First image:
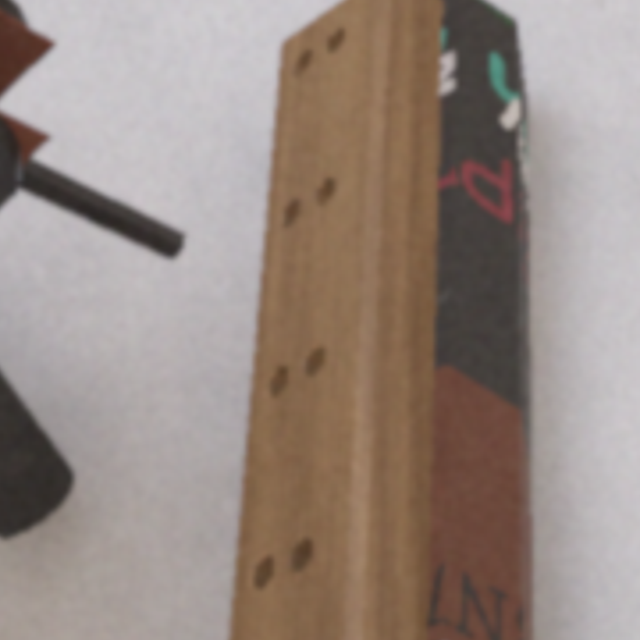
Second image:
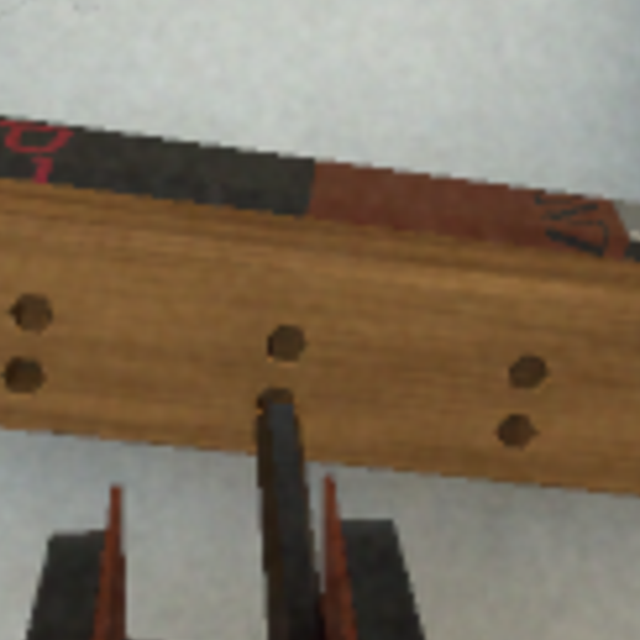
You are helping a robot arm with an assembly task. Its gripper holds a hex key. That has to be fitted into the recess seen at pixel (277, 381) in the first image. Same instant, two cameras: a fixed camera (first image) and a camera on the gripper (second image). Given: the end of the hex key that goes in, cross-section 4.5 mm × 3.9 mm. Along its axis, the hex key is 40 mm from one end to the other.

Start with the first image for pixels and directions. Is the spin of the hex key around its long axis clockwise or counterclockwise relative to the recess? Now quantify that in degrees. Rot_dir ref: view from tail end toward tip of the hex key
Can't tell exactly from this view: probably between 21° clockwise and 12° counterclockwise. I'd look again from closer, or from another side.
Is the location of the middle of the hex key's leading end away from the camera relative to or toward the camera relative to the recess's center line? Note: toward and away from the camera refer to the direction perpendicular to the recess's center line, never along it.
toward
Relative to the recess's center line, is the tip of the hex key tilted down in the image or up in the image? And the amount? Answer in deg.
0°
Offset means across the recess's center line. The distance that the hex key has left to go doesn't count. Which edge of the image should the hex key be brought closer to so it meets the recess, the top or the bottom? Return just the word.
bottom
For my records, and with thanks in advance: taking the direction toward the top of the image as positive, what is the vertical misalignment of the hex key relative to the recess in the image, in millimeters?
+10.7 mm
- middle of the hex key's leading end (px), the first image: (177, 247)
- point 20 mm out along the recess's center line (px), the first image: (160, 329)
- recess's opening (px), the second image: (275, 405)
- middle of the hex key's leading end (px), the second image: (277, 420)
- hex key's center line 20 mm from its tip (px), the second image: (288, 544)
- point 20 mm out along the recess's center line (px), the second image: (283, 502)
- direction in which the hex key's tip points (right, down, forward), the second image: [-0.10, -0.26, 0.96]
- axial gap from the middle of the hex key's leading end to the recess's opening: 27.7 mm
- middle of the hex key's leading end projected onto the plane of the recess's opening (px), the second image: (266, 297)
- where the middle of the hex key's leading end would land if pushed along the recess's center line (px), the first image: (341, 326)
